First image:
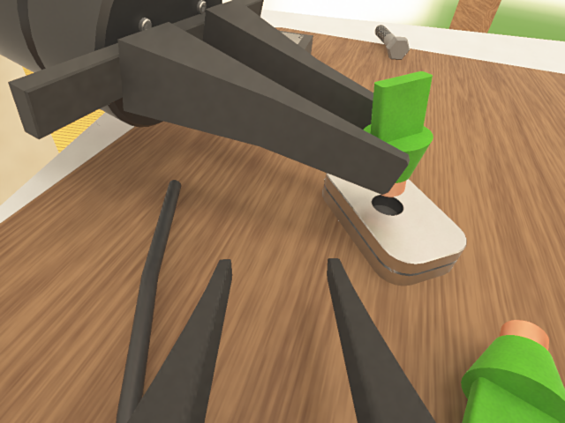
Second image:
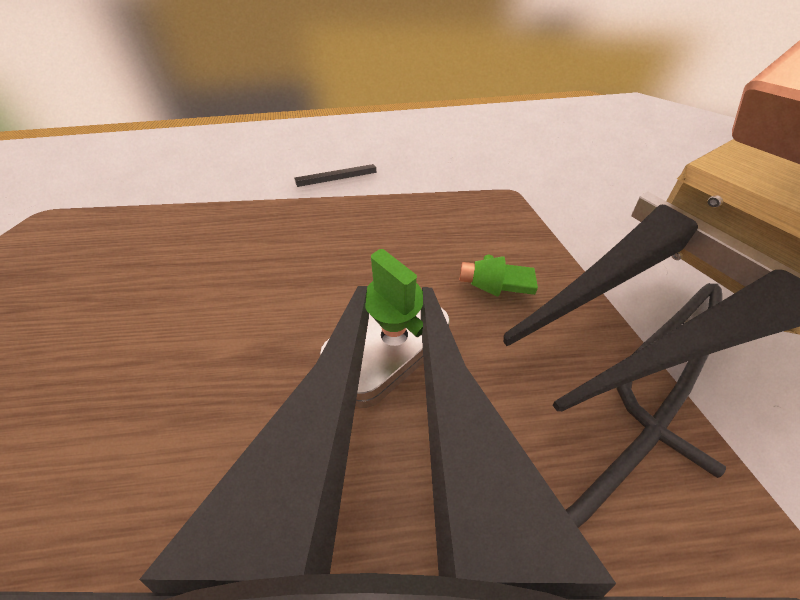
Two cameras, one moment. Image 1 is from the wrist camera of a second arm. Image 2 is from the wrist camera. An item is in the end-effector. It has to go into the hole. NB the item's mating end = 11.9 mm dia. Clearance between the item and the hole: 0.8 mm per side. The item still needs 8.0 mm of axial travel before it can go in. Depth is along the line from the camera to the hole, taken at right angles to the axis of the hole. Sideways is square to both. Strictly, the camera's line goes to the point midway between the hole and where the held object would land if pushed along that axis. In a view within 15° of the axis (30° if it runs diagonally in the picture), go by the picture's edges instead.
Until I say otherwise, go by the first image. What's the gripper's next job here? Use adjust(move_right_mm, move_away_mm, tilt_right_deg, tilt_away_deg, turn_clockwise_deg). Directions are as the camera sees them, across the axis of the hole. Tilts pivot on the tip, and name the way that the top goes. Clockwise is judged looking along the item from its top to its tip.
adjust(1.5, 0.0, 10, 1, 0)
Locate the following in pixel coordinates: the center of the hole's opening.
[387, 204]
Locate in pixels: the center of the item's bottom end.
[389, 188]
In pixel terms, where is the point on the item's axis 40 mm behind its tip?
[402, 89]
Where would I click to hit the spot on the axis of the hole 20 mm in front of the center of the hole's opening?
[402, 164]
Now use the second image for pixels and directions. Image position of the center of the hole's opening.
[394, 334]
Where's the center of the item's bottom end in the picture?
[393, 326]
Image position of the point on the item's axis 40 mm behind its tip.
[393, 271]
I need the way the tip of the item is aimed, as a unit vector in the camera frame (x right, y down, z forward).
[-0.02, 0.61, 0.80]
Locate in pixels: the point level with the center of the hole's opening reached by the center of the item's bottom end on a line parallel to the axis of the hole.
[394, 336]
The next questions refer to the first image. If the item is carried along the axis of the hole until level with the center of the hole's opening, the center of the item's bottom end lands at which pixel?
[384, 203]
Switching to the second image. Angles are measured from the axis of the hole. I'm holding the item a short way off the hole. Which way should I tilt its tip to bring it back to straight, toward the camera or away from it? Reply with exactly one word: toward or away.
toward
